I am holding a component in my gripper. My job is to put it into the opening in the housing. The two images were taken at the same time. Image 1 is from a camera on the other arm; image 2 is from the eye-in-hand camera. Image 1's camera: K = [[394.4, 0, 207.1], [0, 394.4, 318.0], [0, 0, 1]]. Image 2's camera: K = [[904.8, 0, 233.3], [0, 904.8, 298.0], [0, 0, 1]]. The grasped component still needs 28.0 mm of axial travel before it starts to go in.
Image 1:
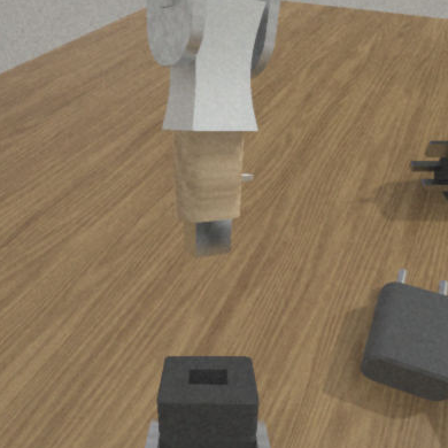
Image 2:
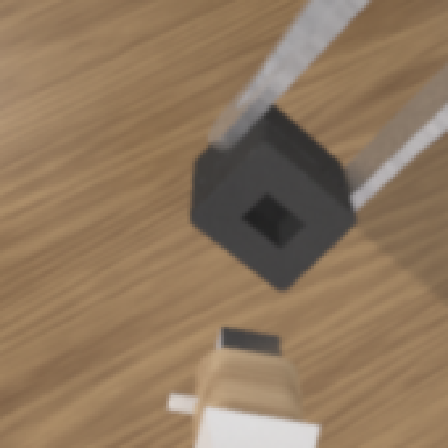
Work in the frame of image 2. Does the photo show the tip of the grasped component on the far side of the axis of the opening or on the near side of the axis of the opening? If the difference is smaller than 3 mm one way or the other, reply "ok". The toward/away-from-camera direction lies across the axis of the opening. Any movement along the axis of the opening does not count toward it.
far side

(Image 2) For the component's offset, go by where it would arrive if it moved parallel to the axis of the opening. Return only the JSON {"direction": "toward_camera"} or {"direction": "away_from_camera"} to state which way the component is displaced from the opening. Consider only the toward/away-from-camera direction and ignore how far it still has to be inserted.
{"direction": "away_from_camera"}

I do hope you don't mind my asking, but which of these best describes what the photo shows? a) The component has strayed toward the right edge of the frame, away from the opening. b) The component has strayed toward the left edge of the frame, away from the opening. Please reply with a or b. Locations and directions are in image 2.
b

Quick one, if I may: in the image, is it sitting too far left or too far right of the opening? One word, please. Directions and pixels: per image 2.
left

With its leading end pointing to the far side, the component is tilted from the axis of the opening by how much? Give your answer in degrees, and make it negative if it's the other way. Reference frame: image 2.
0.8

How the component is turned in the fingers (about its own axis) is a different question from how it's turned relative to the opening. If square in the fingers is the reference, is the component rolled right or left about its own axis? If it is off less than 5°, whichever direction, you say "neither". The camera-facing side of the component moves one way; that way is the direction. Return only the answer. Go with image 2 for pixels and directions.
right

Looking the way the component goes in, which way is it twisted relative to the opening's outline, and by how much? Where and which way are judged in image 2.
Counterclockwise, 29.4°

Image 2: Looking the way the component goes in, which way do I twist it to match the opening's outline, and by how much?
Clockwise, 29.4°
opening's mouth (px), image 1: [208, 376]
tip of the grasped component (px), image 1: [207, 252]
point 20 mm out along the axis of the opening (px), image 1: [208, 299]
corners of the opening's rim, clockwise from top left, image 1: [189, 369], [227, 369], [228, 384], [188, 384]
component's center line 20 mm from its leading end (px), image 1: [208, 157]
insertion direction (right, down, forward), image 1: [-0.01, 0.90, 0.43]
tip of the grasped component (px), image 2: [246, 346]
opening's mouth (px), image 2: [273, 221]
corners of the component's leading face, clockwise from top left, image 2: [222, 326], [278, 335], [269, 366], [215, 357]
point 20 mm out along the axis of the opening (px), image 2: [279, 280]
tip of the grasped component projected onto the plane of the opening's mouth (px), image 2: [243, 255]
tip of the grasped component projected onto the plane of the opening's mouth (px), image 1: [206, 358]
